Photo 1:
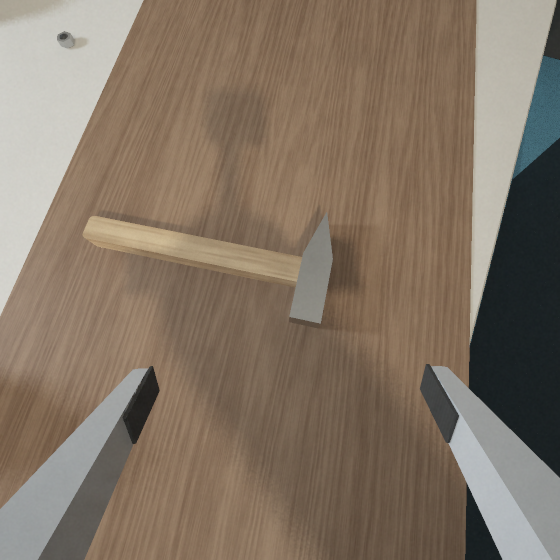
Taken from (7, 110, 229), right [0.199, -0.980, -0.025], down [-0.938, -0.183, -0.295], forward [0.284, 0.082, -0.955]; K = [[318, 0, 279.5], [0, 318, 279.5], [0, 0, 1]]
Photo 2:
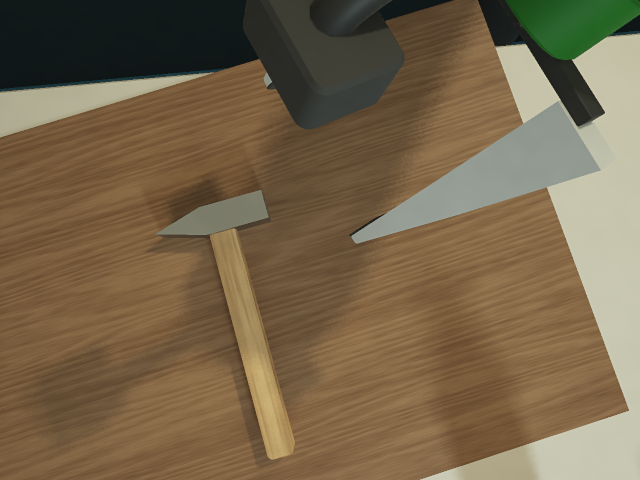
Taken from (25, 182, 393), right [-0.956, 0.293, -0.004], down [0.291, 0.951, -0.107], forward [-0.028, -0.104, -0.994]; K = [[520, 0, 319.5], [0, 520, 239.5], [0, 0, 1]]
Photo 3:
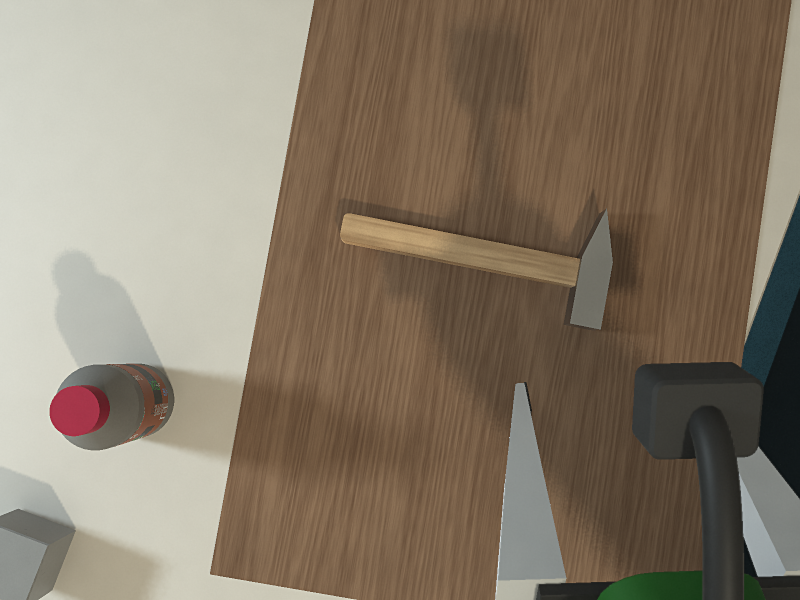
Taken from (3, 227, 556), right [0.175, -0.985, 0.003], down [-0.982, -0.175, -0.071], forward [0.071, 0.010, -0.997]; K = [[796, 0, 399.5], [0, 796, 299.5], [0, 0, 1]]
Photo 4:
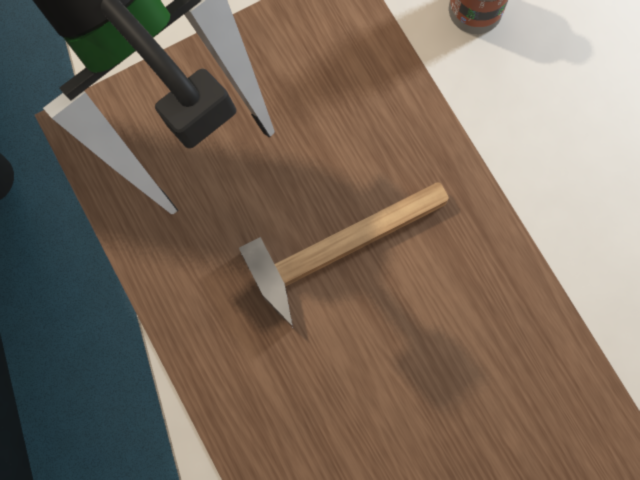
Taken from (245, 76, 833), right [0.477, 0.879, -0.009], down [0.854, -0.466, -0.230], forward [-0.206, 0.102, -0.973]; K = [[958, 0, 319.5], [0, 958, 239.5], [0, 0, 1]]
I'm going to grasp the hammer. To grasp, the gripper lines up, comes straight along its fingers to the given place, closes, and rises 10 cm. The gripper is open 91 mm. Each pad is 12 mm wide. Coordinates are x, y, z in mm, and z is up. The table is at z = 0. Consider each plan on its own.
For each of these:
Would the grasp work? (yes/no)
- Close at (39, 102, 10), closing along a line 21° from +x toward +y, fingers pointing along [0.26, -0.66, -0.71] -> no
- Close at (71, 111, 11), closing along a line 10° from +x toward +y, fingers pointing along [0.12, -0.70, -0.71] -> yes
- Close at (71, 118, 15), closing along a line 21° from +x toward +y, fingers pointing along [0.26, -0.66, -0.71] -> no
